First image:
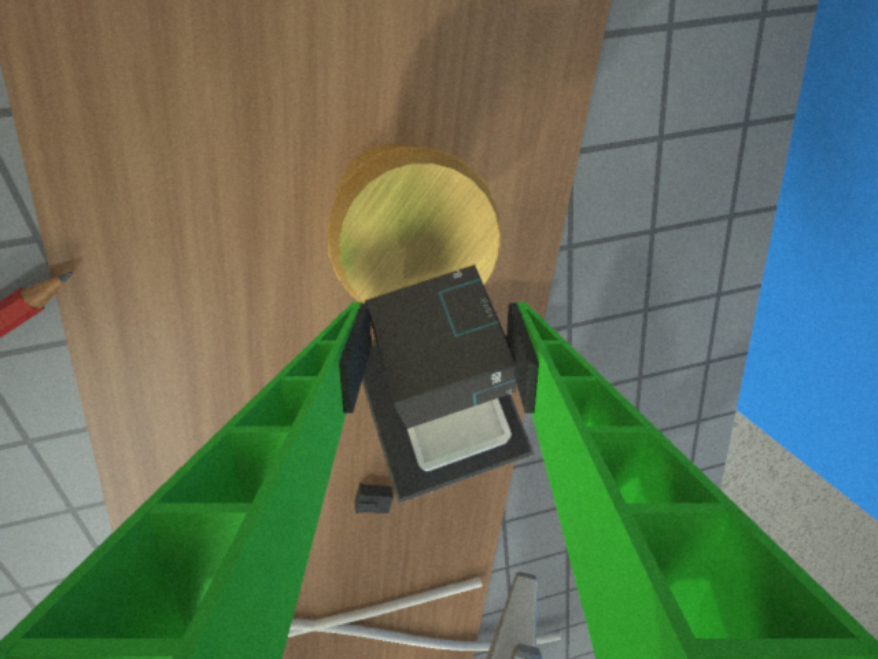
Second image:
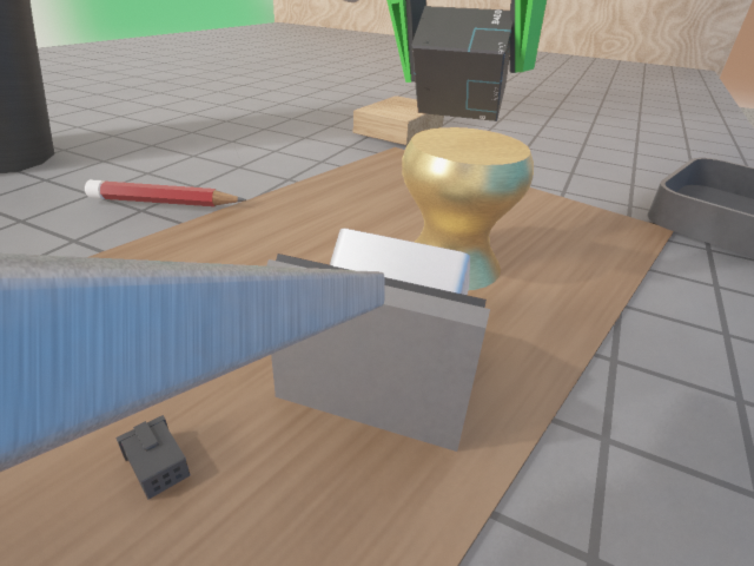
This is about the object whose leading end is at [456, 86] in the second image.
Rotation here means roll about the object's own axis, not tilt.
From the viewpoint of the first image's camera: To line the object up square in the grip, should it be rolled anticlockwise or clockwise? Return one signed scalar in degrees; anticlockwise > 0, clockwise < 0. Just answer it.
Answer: -18

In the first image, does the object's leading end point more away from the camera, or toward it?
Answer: Away

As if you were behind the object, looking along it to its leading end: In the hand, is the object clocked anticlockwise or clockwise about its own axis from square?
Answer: Anticlockwise

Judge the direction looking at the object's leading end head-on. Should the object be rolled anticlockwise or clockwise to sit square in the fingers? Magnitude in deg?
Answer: Anticlockwise, 18°

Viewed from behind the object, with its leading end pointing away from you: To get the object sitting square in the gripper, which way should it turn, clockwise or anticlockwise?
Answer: Clockwise
